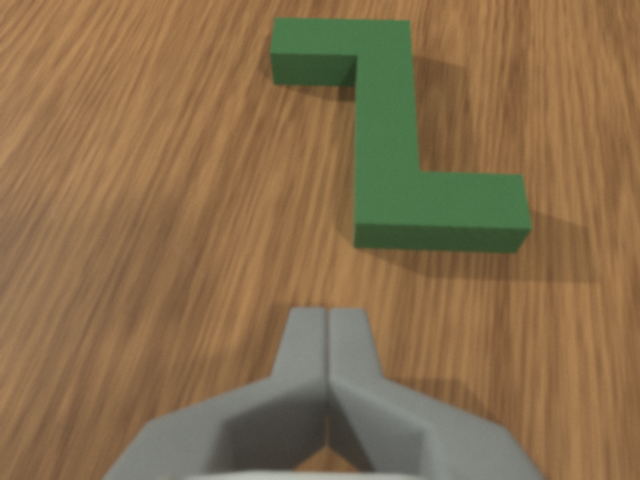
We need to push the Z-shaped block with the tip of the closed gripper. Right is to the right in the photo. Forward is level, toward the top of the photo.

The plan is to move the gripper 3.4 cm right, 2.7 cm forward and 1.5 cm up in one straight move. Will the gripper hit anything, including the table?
No.

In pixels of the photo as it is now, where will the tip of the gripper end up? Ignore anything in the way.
[477, 204]

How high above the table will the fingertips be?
2.4 cm

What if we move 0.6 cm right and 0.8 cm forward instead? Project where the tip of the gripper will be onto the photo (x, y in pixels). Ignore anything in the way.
[355, 308]
